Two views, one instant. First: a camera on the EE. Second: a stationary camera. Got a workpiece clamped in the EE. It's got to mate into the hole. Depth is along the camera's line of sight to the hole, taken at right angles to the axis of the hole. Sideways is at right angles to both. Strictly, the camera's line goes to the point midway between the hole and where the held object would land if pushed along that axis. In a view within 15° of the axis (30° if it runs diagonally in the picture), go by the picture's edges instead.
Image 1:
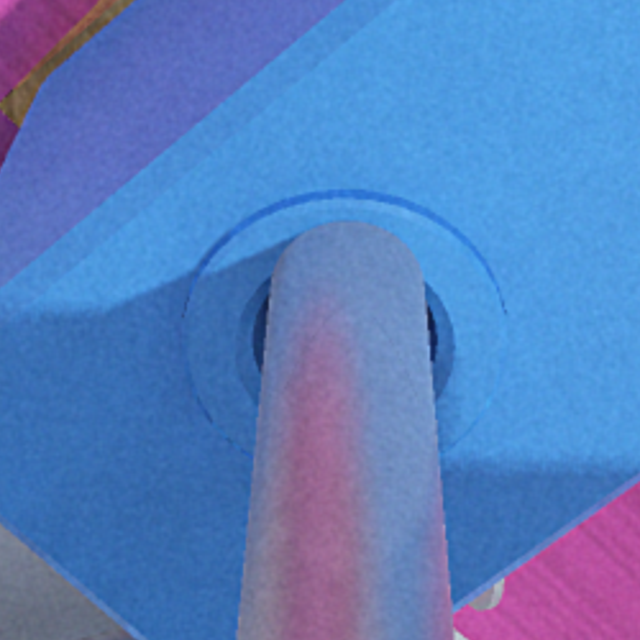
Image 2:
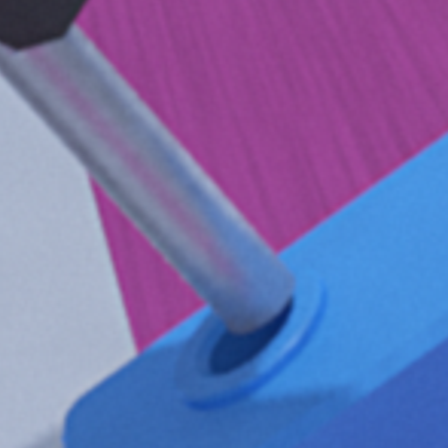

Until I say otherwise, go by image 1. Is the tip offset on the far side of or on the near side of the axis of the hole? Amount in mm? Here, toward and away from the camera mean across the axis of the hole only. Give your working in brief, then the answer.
Image 1: tip at [347, 290], hole at [345, 350]
Image 2: tip at [261, 302], hole at [244, 331]
Let g be the gap along the axis, d the offset away from image 1's camera, and s the offset to the right in image 1
s ≈ 0.1 mm
In image 1 it looks -3.3 mm out along the axis: 0.5 g + 0.87 d = -3.3
In image 2 it looks 1.1 mm out along the axis: 0.9 g - 0.25 d - 0.36 s = 1.1
Solving: g = 0.2 mm, d = -3.9 mm
So: near side, 3.9 mm
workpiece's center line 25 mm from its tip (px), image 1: [346, 565]
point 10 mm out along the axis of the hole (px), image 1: [344, 446]
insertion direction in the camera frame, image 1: [-0.04, -0.39, 0.92]
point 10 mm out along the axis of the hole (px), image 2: [184, 265]
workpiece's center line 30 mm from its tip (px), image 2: [78, 95]
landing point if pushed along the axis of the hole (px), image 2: [262, 303]
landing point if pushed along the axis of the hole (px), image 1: [347, 289]
